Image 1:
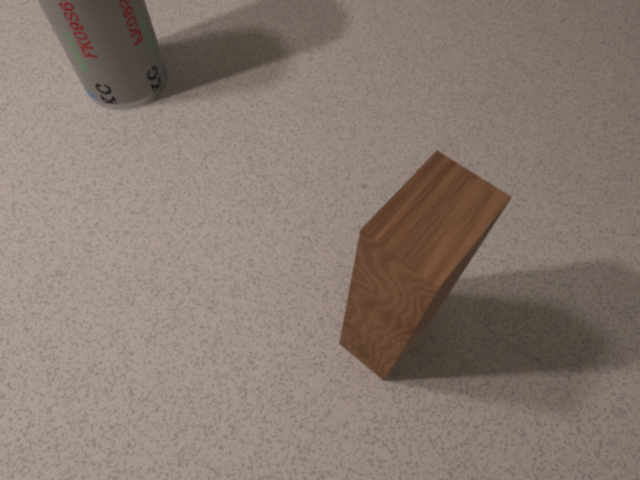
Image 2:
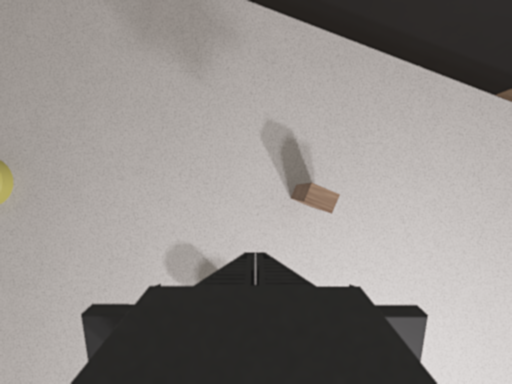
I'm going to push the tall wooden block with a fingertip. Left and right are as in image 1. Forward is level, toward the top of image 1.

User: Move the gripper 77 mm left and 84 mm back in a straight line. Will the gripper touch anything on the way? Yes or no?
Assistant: No
